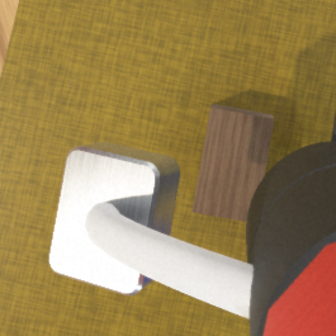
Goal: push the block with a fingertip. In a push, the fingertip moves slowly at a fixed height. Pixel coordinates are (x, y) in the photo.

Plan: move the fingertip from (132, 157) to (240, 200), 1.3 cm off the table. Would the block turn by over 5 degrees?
Yes.
